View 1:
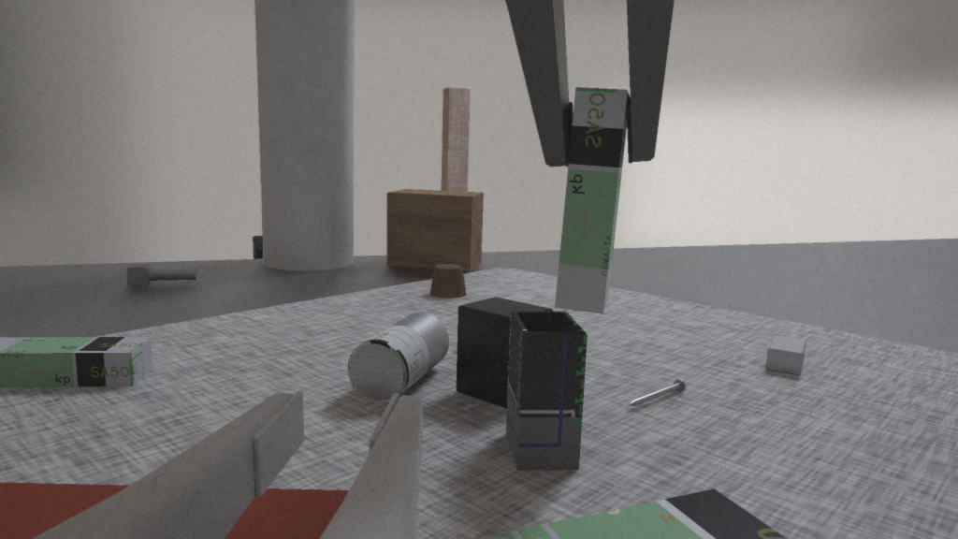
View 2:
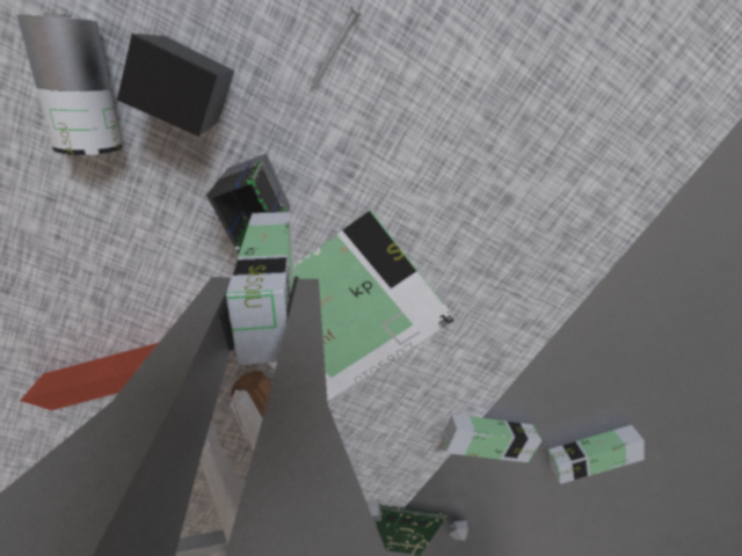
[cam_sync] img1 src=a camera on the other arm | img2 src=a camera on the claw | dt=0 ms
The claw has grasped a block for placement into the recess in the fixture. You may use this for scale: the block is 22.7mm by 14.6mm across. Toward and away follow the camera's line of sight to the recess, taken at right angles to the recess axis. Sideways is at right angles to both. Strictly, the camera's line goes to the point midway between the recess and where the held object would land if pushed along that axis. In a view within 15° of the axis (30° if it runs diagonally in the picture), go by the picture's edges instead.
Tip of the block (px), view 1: [582, 303]
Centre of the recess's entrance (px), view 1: [546, 321]
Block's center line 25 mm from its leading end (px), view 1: [590, 225]
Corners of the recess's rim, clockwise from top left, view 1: [516, 311], [563, 312], [580, 331], [527, 331]
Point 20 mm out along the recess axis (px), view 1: [549, 262]
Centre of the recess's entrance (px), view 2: [245, 218]
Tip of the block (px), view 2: [274, 239]
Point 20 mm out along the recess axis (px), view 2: [237, 237]
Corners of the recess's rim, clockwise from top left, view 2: [212, 198], [250, 183], [277, 237], [240, 251]
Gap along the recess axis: 8.6 mm
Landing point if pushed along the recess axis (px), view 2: [276, 231]
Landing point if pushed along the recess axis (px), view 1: [580, 329]

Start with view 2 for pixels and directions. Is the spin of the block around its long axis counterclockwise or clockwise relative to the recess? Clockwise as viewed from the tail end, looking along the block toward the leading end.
Clockwise

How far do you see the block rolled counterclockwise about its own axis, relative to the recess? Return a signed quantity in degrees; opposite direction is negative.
-19

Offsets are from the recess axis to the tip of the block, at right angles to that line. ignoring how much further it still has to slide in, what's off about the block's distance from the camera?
it's too far

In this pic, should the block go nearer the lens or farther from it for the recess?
Nearer

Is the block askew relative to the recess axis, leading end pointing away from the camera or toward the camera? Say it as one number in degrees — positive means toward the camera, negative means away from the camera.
-2

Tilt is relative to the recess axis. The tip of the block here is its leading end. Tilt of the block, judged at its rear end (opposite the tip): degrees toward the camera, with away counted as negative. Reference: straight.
2°

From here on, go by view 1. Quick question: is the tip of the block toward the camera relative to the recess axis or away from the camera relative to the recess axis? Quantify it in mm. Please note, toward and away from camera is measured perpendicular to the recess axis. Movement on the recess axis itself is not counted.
7.5 mm toward
